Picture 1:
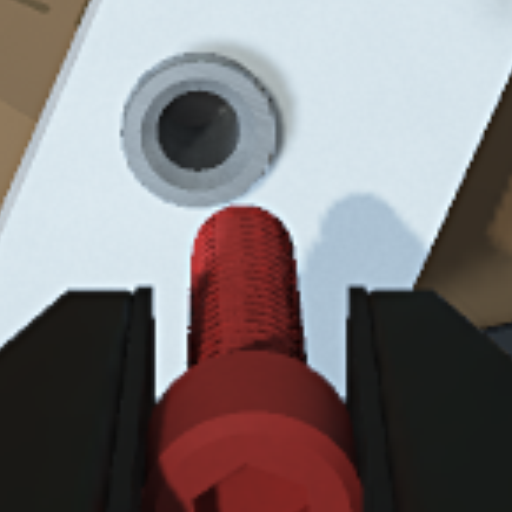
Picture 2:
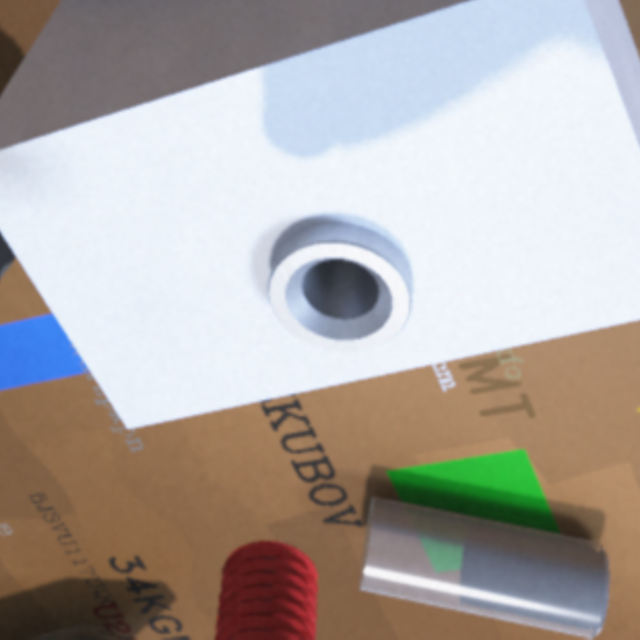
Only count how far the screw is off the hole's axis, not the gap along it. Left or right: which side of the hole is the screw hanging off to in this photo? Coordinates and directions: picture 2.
left

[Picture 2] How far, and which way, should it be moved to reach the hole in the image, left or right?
2.6 mm right

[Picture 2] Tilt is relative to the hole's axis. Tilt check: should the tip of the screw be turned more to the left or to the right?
right

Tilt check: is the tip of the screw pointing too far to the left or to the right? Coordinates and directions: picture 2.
left

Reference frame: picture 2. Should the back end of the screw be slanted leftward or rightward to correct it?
It should be slanted leftward.

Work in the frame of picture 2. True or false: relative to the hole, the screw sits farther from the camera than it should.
False
